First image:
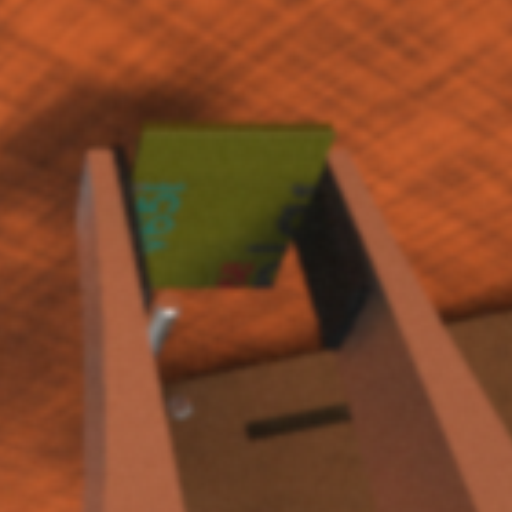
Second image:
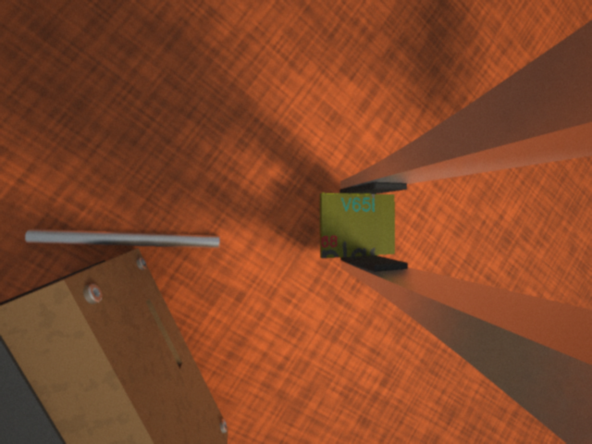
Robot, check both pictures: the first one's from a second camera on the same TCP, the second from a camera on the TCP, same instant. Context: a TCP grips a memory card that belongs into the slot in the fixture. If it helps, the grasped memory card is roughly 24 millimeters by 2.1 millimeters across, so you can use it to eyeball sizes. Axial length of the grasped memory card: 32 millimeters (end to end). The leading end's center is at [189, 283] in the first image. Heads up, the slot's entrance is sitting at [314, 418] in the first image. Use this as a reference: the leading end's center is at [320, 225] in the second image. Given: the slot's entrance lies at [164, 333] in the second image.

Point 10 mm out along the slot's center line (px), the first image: [308, 396]
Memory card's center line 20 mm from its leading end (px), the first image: [218, 192]
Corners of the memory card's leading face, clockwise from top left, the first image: [107, 277], [269, 277], [272, 288], [108, 288]
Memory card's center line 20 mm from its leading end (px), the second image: [367, 224]
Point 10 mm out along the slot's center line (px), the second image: [193, 319]
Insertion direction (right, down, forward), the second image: [-0.89, 0.39, -0.22]
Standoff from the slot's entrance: 63.5 mm
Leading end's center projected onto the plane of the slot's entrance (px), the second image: [145, 305]
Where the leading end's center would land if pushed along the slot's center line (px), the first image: [253, 448]
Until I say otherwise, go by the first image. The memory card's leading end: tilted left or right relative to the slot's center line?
Left
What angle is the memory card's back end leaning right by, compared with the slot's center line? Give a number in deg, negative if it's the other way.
23
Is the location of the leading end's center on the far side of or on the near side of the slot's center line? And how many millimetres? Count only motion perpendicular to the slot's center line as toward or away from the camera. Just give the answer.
2.9 mm to the near side
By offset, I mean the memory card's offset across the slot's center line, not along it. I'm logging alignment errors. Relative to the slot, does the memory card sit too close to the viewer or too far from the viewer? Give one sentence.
It sits too close to the viewer.
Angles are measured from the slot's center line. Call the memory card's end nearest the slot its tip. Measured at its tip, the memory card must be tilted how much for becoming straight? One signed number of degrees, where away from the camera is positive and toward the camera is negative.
+3°
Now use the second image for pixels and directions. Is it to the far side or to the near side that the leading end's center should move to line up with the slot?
Far side
